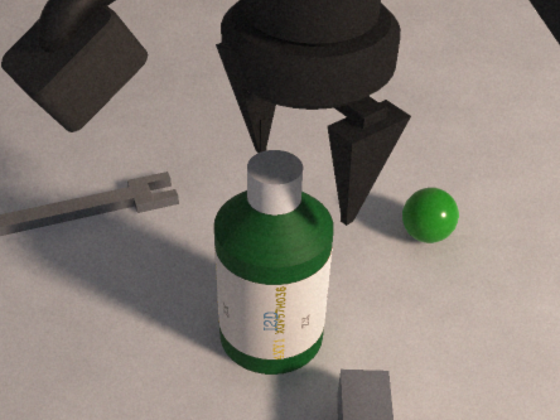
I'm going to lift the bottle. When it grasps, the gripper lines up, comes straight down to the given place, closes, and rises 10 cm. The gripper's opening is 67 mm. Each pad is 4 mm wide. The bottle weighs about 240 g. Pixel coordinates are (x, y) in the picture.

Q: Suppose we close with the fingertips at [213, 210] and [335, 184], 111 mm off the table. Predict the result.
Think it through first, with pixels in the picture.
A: Way in: clear.
The fingers overlap it by 19 mm from their tips.
Width at the pads: 27 mm
Once gripped, the pads press on it head-on.
Weight: about 240 g
Center of mass: [272, 273], 1 mm horizontally from the middle of where it's gripped
The pads can hold that.
Answer: It's held firmly, and lifts cleanly.
